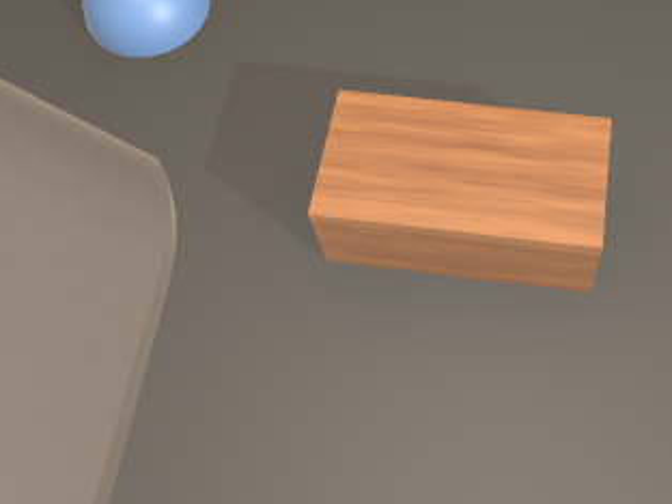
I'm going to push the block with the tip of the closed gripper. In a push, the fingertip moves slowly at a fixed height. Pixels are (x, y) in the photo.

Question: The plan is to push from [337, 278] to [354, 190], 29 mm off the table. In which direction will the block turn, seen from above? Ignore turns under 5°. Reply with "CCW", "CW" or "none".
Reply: CW
